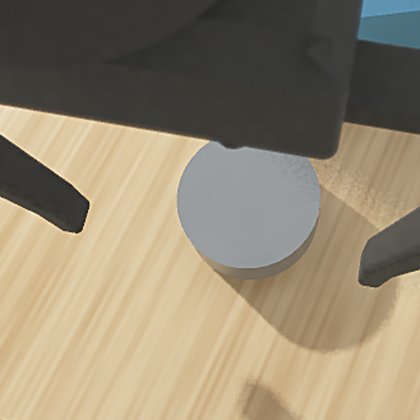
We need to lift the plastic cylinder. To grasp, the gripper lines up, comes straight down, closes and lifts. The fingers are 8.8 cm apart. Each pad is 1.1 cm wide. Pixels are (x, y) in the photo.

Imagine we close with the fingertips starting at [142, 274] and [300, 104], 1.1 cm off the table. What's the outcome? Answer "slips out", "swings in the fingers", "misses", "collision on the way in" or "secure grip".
secure grip
